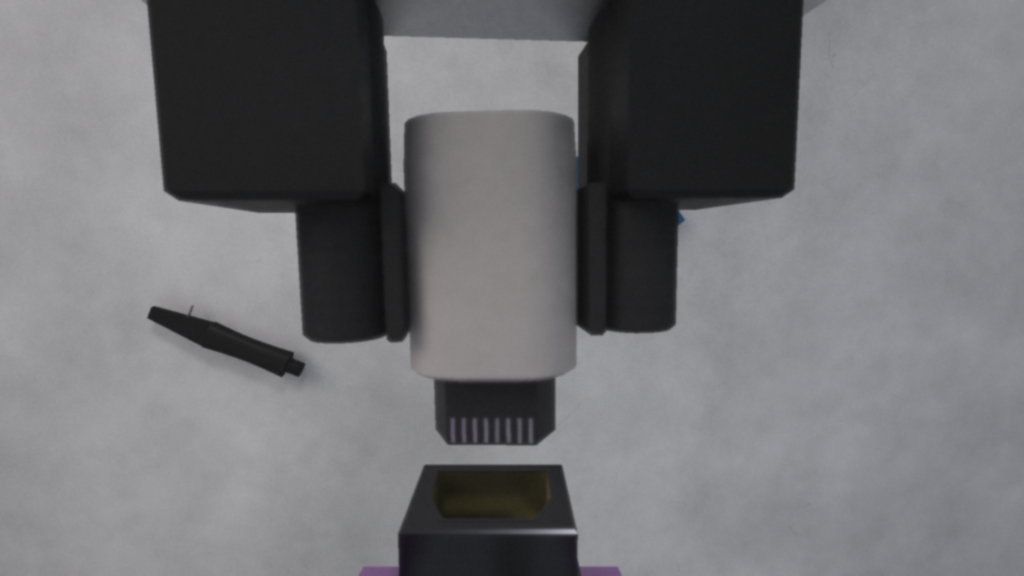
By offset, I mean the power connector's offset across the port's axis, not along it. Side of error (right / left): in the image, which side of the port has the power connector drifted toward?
Right
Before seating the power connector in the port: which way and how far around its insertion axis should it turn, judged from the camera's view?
counterclockwise 3°
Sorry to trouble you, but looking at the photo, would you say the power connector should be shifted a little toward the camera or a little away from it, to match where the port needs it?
away
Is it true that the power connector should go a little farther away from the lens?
Yes
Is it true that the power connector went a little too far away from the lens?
No
